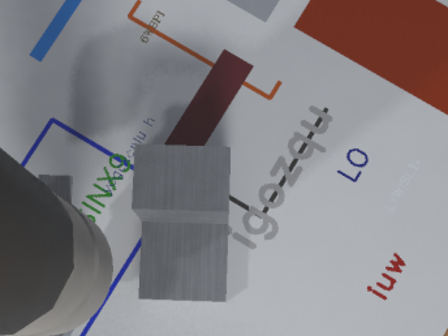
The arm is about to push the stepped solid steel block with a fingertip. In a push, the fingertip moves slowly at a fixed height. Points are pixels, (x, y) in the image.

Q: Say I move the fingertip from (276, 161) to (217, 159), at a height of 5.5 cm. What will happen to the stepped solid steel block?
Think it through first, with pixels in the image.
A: In the image, it goes mostly left.
The center of mass is at (184, 205). Projected to the push's height, it's at (181, 196).
The push's line passes above the center of mass.
Pushing left, above the center of mass, turns it counterclockwise.
Answer: It slides, and turns counterclockwise by about 10° (seen from above).
